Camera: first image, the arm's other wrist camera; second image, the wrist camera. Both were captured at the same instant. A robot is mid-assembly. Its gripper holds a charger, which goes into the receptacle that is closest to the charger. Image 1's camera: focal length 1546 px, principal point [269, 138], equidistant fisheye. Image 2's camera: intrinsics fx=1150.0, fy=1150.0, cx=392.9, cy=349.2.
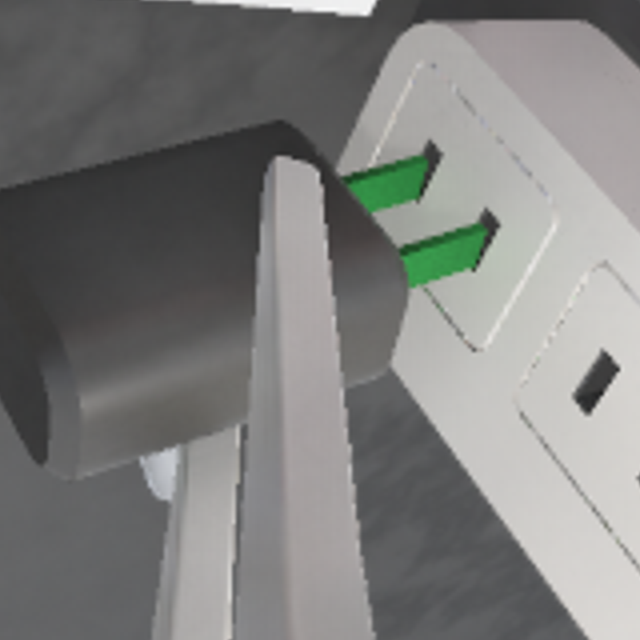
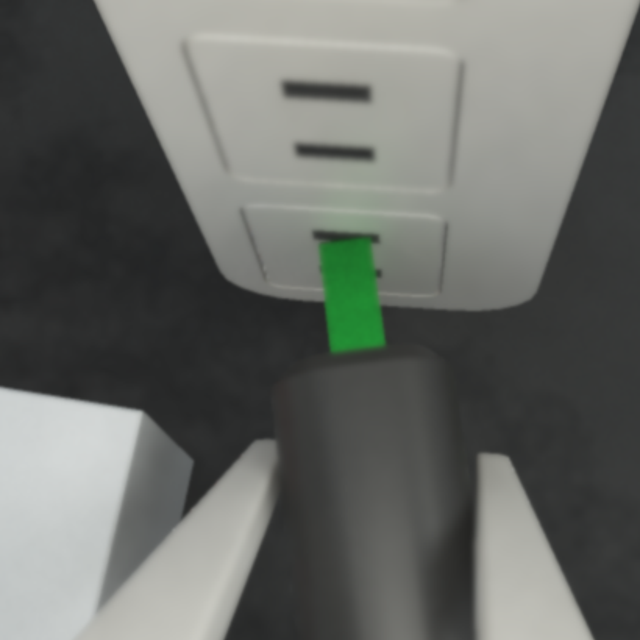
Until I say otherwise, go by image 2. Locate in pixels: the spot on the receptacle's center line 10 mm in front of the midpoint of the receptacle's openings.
[342, 330]

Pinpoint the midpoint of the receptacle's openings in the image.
[348, 255]

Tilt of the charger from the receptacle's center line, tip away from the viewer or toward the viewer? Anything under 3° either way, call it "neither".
neither

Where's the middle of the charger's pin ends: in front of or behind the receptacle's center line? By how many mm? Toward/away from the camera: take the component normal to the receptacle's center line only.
in front, 0.7 mm

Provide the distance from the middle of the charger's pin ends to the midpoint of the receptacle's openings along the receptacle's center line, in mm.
0.7 mm

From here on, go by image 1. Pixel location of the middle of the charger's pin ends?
[450, 209]

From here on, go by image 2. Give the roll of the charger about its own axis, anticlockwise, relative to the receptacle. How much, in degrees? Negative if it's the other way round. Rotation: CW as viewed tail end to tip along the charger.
1

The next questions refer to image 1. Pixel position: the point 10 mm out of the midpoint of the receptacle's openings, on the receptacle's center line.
[387, 212]

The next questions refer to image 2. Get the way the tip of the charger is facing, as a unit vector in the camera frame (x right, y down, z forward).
[-0.13, -0.95, 0.27]

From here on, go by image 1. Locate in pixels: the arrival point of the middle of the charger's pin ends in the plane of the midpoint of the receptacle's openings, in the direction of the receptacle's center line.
[454, 209]

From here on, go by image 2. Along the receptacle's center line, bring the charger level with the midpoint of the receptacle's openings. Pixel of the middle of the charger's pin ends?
[348, 253]

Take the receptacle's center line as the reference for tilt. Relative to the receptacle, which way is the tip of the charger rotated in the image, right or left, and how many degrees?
Left, 11 degrees

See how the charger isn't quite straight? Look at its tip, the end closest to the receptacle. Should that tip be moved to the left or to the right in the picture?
Right

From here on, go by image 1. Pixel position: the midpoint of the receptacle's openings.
[451, 205]

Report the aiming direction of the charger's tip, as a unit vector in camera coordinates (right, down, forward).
[0.86, -0.22, 0.45]

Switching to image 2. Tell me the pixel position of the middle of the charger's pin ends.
[348, 258]

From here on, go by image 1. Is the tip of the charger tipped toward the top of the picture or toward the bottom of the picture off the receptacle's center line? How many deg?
up, 8°
